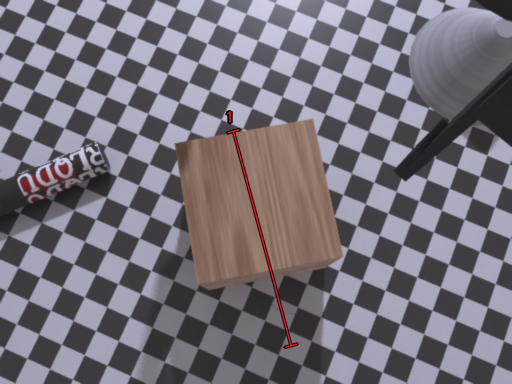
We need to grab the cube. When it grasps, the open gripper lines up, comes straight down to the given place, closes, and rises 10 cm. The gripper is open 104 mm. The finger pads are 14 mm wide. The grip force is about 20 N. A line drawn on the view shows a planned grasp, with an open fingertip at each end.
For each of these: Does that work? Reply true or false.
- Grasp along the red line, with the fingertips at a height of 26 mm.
true
